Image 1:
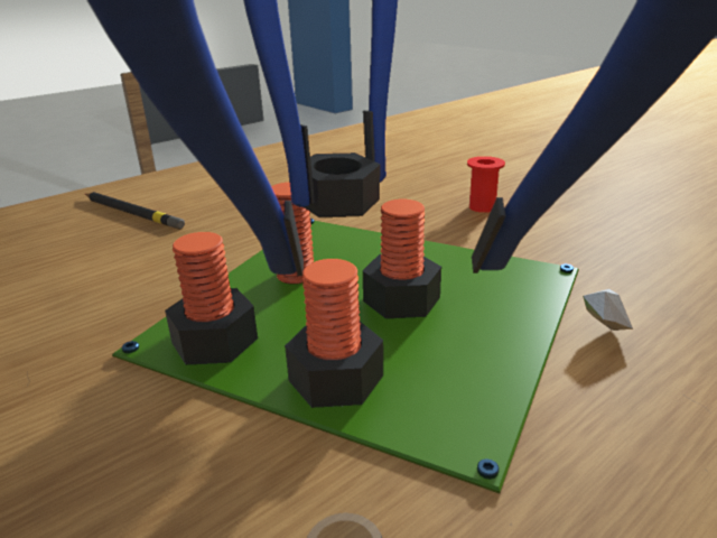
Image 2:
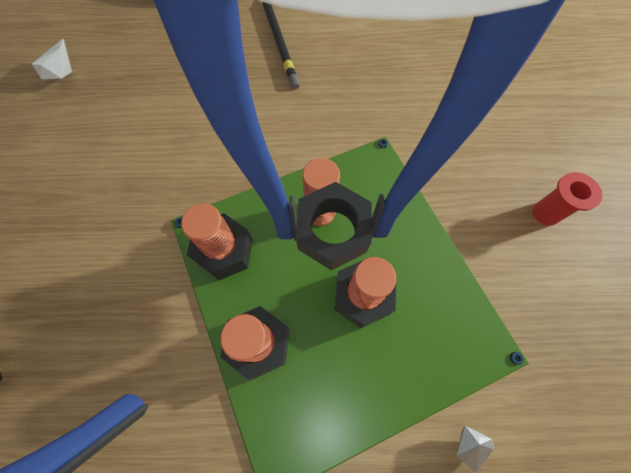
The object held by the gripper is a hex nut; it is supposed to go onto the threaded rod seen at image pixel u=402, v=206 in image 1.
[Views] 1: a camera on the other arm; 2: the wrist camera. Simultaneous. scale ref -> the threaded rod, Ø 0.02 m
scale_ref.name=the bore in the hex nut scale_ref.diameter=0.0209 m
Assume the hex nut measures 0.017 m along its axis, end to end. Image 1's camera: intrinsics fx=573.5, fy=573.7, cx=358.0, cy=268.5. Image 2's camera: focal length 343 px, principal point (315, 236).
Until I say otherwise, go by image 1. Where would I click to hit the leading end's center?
(338, 202)
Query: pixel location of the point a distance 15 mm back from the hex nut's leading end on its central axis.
(337, 170)
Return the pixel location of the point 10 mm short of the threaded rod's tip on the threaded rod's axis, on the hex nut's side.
(402, 184)
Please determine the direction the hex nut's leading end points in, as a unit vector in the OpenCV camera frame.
[0.00, 0.86, 0.51]
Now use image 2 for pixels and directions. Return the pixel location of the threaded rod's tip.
(375, 276)
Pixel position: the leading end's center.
(332, 232)
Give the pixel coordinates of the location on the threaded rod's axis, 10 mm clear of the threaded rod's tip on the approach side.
(379, 270)
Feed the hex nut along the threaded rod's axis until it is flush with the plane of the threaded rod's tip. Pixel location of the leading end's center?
(332, 233)
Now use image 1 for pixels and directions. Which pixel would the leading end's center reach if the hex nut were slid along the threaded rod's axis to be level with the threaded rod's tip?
(338, 204)
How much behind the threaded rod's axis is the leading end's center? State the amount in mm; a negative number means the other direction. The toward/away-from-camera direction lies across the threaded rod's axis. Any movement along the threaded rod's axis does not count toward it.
+4
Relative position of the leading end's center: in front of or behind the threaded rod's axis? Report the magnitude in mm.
behind, 4 mm
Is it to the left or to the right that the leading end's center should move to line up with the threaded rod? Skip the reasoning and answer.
right
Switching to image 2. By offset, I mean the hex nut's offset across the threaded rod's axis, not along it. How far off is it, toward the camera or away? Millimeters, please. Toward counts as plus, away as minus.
-14 mm
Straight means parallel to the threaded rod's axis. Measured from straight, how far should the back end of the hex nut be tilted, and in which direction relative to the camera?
2.9°, away from the camera
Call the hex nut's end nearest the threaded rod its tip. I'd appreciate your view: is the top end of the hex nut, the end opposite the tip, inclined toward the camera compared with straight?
Yes
